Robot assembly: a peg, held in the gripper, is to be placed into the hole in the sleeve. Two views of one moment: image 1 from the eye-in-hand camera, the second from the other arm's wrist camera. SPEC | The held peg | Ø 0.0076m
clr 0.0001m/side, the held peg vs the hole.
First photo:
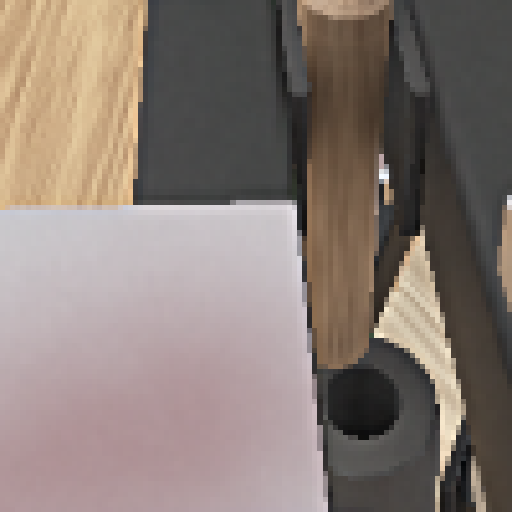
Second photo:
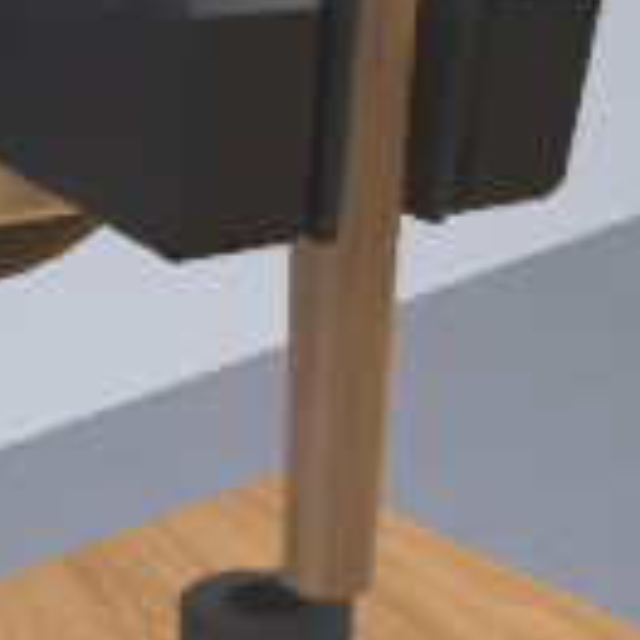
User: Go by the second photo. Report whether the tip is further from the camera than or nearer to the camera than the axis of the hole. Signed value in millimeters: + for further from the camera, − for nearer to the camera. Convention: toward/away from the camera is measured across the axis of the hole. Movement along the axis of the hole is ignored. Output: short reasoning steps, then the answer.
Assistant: The second photo: tip at (327, 587), hole at (266, 598)
The first photo: tip at (331, 340), hole at (362, 401)
Let g be the gap along the axis, d the offset away from the second photo's camera, and s the offset to the right in the second photo
s ≈ 5.1 mm
In the second photo it looks 1.2 mm out along the axis: 0.92 g + 0.38 d - 0.01 s = 1.2
In the first photo it looks 5.8 mm out along the axis: 0.49 g - 0.74 d + 0.47 s = 5.8
Solving: g = 2.6 mm, d = -2.9 mm
So: -2.9
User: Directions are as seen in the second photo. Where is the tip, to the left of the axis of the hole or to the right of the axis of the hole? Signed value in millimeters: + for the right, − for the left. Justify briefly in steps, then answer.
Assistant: Tip at (327, 587), hole at (266, 598)
Gap along the axis ≈ 2.5 mm
Pushed straight in, it lands at (325, 615)
Its miss has a component of 60.0 px to the right
Scale that way ≈ 11.77 px/mm
Offset = 60.0 / 11.77 = 5.1 mm
So: 5.1
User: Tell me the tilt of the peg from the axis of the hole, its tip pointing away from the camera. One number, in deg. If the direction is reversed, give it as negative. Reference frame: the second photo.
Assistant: 5
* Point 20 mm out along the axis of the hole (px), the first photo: (354, 284)
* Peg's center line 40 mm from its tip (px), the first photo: (342, 50)
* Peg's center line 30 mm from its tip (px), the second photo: (345, 199)
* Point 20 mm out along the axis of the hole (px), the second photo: (278, 364)
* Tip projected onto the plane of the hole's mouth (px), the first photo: (333, 354)
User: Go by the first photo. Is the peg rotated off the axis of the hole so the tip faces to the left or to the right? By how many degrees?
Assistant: Left, 4°
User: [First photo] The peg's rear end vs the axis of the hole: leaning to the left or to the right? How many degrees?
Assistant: Right, 4°
